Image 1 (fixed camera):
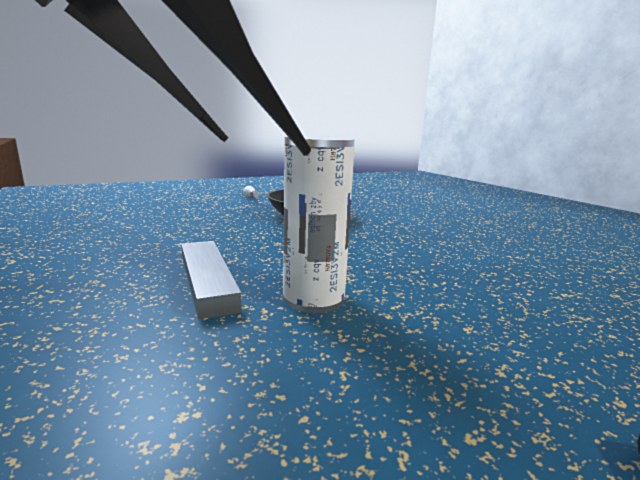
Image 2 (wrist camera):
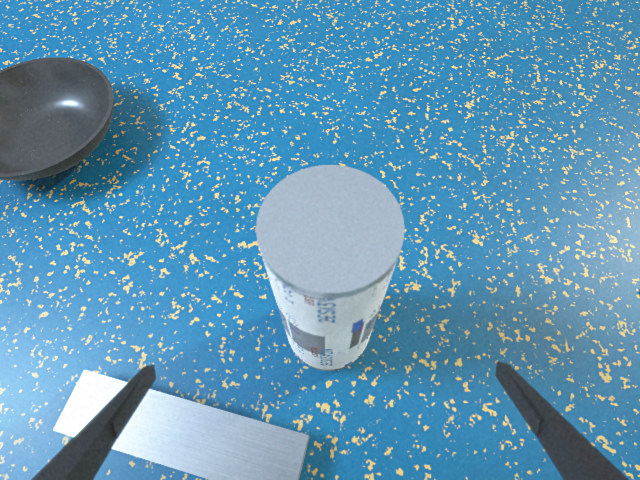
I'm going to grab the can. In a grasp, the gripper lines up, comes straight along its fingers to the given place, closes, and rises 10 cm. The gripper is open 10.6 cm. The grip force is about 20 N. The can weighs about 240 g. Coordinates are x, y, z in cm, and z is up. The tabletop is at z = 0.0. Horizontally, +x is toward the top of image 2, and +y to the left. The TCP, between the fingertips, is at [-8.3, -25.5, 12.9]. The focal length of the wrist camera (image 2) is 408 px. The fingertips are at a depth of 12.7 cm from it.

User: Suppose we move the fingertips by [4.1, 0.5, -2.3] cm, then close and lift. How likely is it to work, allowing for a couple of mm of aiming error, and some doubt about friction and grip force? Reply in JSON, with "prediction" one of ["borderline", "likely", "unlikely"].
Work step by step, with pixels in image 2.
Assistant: Open fingertips: [183, 278] and [442, 275]
Their height above the table: 10.6 cm
Way in: clear.
The fingers overlap it by 2.8 cm from their tips.
Width at the pads: 5.0 cm
Once gripped, the pads press on it about 20° from head-on.
Weight: about 240 g
Center of mass: [328, 291]
The pads can hold that.
Answer: {"prediction": "likely"}

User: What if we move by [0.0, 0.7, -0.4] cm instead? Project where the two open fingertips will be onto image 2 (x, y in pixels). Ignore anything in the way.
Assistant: [137, 373] and [468, 370]

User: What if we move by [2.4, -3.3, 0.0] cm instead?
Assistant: [265, 297] and [578, 294]

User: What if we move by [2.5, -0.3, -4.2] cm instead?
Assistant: [208, 330] and [454, 328]

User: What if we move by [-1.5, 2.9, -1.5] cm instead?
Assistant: [75, 427] and [398, 424]
